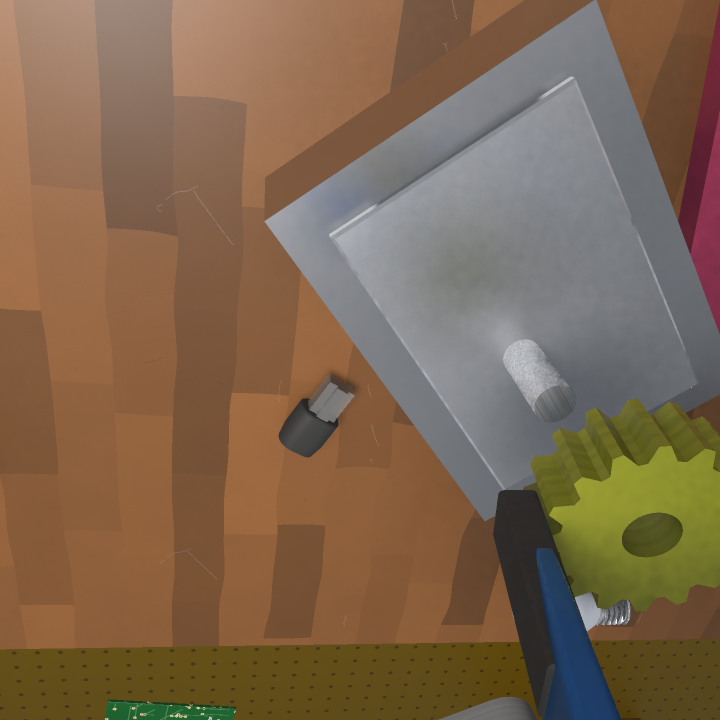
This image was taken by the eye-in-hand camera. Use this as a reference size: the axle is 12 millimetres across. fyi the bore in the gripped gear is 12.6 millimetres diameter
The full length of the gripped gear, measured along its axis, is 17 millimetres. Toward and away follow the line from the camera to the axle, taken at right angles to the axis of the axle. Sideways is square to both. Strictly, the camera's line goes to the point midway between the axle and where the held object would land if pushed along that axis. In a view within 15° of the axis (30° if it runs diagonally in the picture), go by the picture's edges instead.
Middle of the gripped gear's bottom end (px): x=623, y=483
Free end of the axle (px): x=555, y=404
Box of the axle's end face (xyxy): [534, 385, 576, 422]
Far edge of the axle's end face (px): x=565, y=417
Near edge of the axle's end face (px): x=545, y=390
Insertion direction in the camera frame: [-0.12, -0.48, 0.87]
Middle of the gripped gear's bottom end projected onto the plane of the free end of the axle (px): x=567, y=405

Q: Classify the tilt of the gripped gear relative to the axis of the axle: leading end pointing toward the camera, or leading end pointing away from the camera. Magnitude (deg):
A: 4.6 deg away

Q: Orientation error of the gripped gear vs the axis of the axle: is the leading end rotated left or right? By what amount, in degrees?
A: 5.3 deg right

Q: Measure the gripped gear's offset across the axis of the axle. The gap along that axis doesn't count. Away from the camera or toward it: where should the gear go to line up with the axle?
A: Toward it
